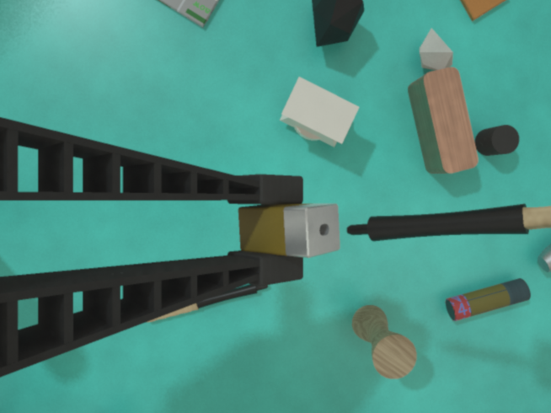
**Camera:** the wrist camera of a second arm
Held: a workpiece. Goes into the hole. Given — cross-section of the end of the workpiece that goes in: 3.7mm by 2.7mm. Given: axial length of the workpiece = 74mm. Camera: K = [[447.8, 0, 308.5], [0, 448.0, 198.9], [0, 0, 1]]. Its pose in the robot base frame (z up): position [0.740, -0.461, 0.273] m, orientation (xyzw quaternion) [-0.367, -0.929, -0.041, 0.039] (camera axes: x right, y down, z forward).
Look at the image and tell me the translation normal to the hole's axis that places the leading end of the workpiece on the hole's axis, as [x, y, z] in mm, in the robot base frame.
[0.6, -0.5, 0.7]
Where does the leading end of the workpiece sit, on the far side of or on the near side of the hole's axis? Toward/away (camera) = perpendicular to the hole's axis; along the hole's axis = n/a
Far side
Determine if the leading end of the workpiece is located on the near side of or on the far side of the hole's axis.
Far side
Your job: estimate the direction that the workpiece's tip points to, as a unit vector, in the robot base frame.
[0.64, -0.43, -0.64]
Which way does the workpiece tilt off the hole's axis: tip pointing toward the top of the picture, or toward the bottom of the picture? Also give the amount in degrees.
Down, 5 degrees
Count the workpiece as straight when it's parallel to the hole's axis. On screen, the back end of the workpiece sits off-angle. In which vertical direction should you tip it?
Down
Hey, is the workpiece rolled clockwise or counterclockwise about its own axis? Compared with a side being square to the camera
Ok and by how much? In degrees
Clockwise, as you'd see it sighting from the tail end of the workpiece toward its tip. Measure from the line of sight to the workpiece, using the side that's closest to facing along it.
Hard to tell from this view: probably between 31 degrees clockwise and 2 degrees clockwise. A closer look or another angle would help.
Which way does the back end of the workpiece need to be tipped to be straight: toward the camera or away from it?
The back end needs to be tipped toward the camera.
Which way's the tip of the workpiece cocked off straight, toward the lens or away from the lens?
Toward
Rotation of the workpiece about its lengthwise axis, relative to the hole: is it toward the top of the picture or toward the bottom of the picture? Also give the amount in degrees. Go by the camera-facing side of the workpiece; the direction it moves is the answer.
Hard to tell from this view: somewhere between 29 degrees up and 1 degree up. I'd look again from closer, or from another side.
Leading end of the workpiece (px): [348, 230]
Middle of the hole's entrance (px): [324, 229]
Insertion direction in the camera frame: [-0.76, 0.01, 0.64]
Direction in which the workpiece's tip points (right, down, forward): [-0.82, 0.09, 0.56]
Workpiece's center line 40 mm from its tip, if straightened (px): [507, 237]
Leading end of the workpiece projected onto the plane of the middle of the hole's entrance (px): [326, 229]
